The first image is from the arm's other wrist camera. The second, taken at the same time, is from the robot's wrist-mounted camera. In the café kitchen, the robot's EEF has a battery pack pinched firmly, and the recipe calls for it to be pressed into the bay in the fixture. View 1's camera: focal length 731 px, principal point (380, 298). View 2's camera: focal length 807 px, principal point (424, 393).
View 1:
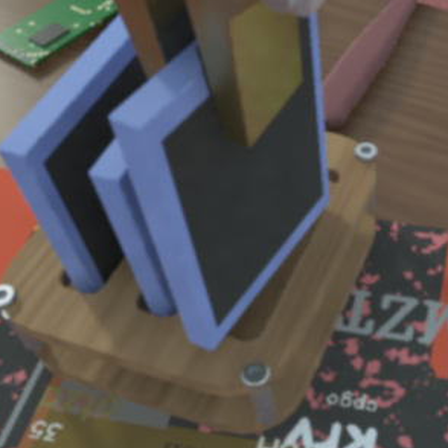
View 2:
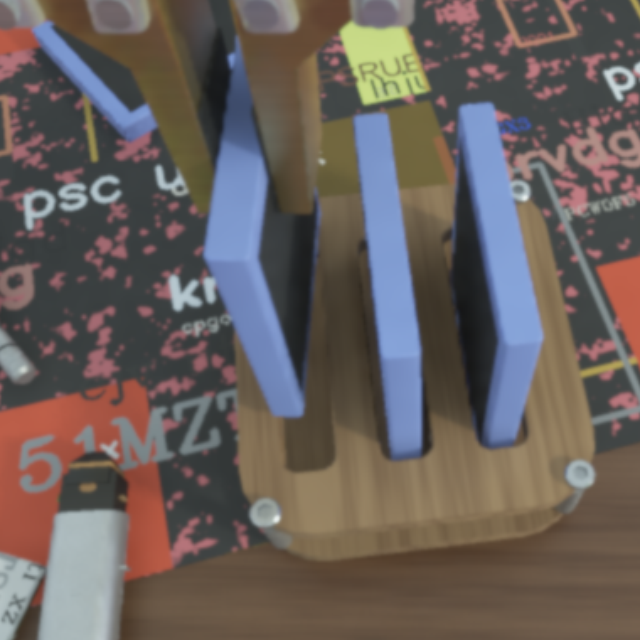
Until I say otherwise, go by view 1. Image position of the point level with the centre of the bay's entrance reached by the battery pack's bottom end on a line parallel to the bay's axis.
(266, 272)
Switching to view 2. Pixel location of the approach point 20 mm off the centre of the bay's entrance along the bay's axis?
(288, 305)
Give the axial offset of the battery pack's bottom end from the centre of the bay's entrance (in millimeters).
3.0
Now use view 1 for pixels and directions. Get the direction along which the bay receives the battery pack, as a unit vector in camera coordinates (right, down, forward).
[0.00, 0.58, 0.82]
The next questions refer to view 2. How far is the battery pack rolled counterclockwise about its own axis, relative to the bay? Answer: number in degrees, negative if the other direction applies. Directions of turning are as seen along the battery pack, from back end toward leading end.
-9
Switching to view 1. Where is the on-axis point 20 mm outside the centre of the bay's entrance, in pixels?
(272, 191)
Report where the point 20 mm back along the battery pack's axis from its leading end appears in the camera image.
(254, 208)
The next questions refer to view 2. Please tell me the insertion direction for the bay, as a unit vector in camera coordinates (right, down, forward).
[0.00, 0.42, 0.91]
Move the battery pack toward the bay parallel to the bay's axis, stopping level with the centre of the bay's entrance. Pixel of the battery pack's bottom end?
(299, 314)
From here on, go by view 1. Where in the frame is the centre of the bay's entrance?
(281, 244)
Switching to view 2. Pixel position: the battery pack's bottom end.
(297, 307)
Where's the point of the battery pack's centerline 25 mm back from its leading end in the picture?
(282, 248)
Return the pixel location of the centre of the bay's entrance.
(301, 349)
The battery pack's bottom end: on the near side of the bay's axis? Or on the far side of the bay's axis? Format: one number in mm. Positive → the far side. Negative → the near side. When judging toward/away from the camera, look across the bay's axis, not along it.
9.5
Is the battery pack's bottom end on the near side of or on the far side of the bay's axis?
Far side
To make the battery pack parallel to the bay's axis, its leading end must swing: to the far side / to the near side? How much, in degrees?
2° to the near side
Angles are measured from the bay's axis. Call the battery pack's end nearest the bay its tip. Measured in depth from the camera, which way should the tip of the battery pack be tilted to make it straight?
Toward the camera
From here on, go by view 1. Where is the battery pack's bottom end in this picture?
(264, 264)
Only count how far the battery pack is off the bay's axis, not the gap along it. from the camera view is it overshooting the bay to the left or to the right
to the left
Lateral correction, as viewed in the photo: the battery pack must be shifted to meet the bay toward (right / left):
Right
